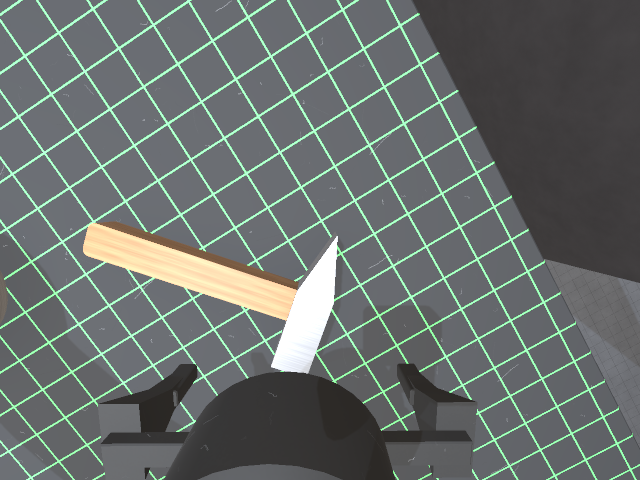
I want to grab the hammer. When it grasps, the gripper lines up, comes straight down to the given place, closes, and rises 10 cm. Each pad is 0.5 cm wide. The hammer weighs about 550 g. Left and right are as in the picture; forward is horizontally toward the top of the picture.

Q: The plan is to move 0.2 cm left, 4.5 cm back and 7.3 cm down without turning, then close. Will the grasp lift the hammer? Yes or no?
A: No

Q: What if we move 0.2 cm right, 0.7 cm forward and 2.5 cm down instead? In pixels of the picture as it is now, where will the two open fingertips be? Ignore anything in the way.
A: [217, 336] and [389, 335]

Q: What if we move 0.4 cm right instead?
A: [205, 370] and [404, 369]

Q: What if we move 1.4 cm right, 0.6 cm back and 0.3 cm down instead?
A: [226, 377] and [420, 376]

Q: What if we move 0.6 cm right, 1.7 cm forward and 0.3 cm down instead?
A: [209, 337] and [406, 337]

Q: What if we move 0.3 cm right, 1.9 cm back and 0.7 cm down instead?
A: [209, 395] and [397, 394]

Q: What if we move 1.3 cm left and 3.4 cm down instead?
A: [199, 340] and [362, 339]

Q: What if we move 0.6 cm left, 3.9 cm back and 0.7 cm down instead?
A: [195, 428] and [380, 427]

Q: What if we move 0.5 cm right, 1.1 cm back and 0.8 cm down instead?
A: [214, 380] and [401, 380]
